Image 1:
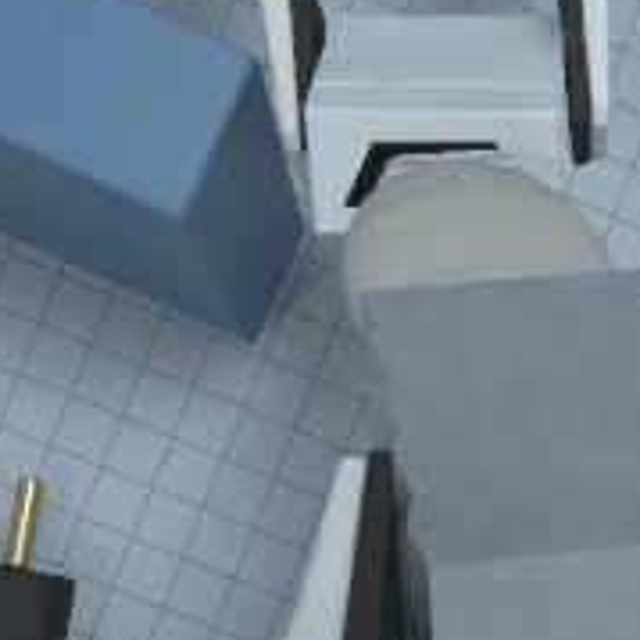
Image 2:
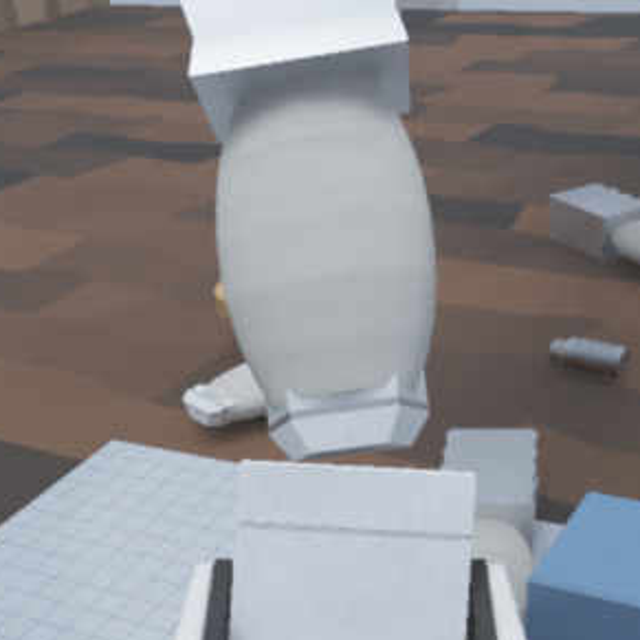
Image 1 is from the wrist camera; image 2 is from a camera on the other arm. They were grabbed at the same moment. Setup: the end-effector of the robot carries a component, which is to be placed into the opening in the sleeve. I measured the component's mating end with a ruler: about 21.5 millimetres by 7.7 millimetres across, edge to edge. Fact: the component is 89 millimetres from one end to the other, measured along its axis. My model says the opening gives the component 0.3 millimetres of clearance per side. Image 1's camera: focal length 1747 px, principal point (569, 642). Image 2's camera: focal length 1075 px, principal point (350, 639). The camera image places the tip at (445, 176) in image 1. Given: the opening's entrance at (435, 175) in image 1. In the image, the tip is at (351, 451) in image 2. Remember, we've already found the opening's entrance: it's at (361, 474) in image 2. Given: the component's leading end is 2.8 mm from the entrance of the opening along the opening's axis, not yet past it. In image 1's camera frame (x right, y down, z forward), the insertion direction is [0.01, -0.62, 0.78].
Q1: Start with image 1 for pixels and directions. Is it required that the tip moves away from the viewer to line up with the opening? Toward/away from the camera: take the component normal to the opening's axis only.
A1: Yes
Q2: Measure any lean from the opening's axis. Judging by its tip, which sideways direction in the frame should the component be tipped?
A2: Right
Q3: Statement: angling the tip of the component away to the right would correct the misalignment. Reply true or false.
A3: true
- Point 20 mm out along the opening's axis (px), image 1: (423, 252)
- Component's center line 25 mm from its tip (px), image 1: (476, 271)
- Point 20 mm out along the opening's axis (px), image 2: (370, 321)
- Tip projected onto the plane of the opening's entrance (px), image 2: (349, 472)
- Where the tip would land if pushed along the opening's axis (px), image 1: (447, 166)
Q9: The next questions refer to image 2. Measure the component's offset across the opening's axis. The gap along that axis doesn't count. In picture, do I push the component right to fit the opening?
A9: Yes
